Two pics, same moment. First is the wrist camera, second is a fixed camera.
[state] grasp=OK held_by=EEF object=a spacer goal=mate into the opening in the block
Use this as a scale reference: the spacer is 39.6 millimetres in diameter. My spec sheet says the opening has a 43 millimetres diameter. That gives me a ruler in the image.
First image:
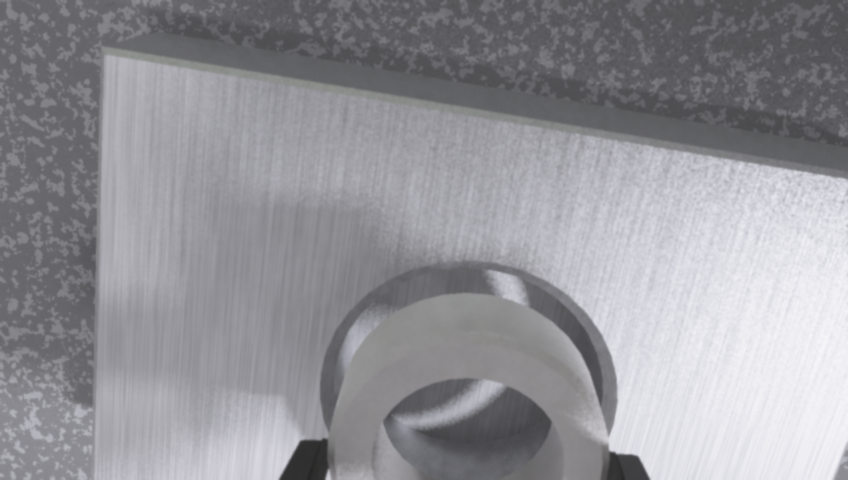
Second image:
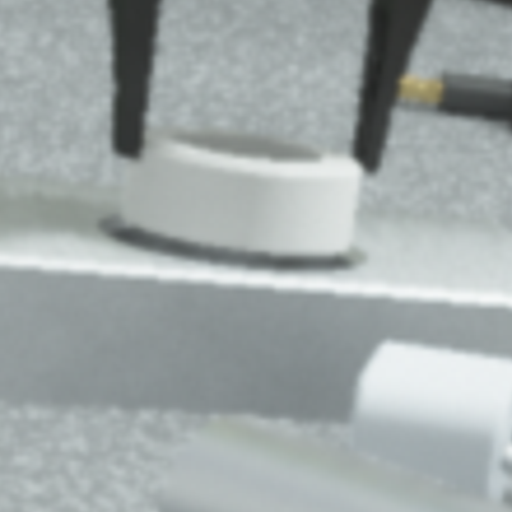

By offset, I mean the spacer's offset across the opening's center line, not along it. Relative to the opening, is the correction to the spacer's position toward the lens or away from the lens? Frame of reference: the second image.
Away from the lens
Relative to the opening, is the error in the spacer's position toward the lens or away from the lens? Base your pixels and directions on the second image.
Toward the lens
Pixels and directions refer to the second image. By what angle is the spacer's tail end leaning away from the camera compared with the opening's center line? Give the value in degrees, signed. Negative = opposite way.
1.0
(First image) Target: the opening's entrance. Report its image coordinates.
[467, 399]
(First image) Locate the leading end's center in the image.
[466, 410]
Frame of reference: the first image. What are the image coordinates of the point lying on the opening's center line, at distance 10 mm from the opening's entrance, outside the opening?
[466, 434]
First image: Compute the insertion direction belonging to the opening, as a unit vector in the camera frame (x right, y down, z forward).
[0.06, -0.33, 0.94]
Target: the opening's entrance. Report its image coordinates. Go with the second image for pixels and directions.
[233, 241]
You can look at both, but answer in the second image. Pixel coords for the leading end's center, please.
[236, 229]
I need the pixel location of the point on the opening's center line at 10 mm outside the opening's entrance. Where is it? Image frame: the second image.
[240, 184]
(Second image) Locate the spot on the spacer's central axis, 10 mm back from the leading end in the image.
[244, 172]
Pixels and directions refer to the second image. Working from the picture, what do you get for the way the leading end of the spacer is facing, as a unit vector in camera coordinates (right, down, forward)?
[-0.16, 0.98, 0.15]
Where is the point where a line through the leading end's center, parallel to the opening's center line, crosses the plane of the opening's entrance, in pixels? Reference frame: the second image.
[234, 241]
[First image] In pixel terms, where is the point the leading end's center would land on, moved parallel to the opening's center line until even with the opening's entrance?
[466, 403]
